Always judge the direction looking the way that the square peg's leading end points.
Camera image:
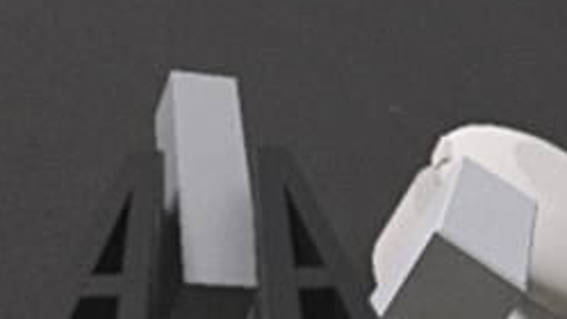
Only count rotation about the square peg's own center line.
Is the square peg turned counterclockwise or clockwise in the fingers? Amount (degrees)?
16° clockwise

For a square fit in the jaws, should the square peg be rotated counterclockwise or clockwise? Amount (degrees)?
16° counterclockwise
